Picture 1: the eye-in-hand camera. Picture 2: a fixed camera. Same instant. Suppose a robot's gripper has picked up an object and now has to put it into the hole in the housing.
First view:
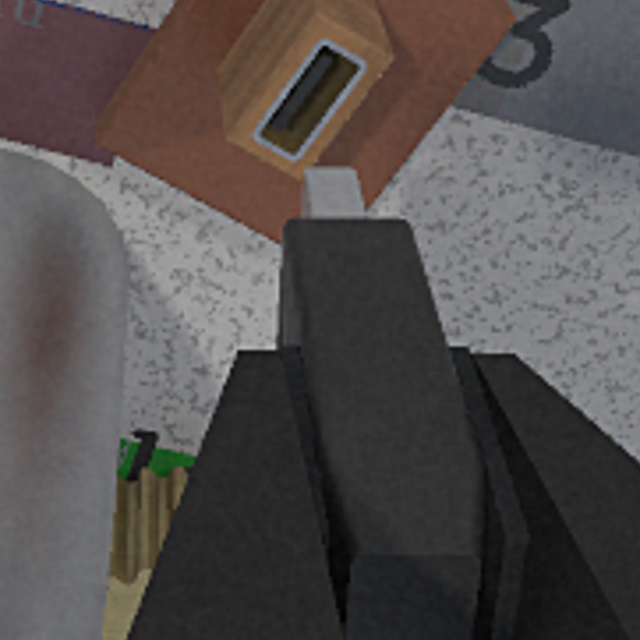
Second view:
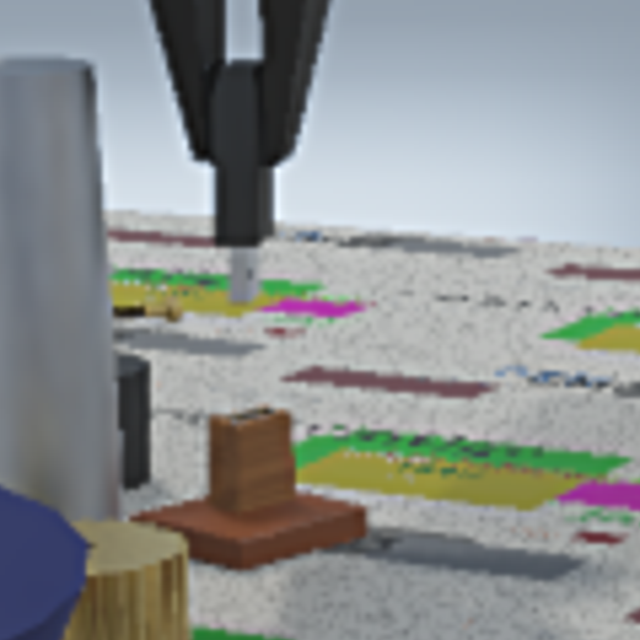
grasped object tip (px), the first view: (325, 227)
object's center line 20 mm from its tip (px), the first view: (352, 357)
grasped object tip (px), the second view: (245, 297)
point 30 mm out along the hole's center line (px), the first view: (341, 250)
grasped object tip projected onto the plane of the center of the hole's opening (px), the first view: (300, 105)

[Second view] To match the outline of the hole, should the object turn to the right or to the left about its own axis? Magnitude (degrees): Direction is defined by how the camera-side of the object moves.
31 degrees left
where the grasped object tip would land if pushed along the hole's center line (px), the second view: (246, 415)
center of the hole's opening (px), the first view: (308, 101)
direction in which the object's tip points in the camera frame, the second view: [0.02, 0.92, 0.38]
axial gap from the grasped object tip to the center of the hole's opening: 25.2 mm
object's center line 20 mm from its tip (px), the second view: (244, 202)
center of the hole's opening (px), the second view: (250, 414)
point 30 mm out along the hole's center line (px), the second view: (249, 274)
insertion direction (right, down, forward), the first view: [0.01, -0.45, 0.89]

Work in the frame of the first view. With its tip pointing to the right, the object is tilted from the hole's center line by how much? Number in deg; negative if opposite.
0
